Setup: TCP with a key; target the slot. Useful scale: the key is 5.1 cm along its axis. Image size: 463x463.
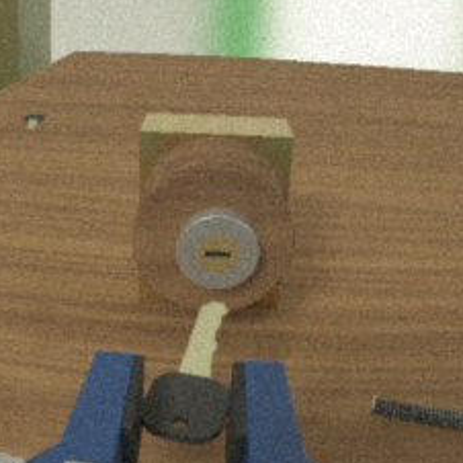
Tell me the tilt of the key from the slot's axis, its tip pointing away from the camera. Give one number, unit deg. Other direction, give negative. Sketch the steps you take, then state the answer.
Tip at [218, 305]
50 mm back along its center line: [176, 435]
If it were straight, that would be at [218, 419]
The difference has a component of 20.0 px away from the camera
At about 3.05 px/mm, that's 20.0 / 3.05 = 6.6 mm
Its tail end leans asin(6.6 / 50) = 8° that way, so its tip points toward the camera
Final answer: -8
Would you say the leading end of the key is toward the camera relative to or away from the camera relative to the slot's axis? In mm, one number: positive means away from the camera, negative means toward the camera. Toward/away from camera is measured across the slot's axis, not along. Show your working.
Tip at [218, 305], slot at [217, 254]
Gap along the axis ≈ 36.9 mm
Pushed straight in, it lands at [217, 249]
Its miss has a component of 4.7 px toward the camera
Scale that way ≈ 2.53 px/mm
Offset = 4.7 / 2.53 = 1.9 mm
Final answer: -1.9
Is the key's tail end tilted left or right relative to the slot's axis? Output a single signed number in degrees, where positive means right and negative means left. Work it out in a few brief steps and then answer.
Tip at [218, 305]
50 mm back along its center line: [176, 435]
If it were straight, that would be at [218, 419]
The difference has a component of 42.8 px left
At about 4.36 px/mm, that's 42.8 / 4.36 = 9.8 mm
Its tail end leans asin(9.8 / 50) = 11° that way, so its tip points right
Final answer: -11
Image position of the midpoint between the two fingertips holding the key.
[186, 394]
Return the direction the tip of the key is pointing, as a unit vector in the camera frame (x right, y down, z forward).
[0.25, -0.41, 0.88]
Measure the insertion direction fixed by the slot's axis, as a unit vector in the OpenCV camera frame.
[0.06, -0.29, 0.95]
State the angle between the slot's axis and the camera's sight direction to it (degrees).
27
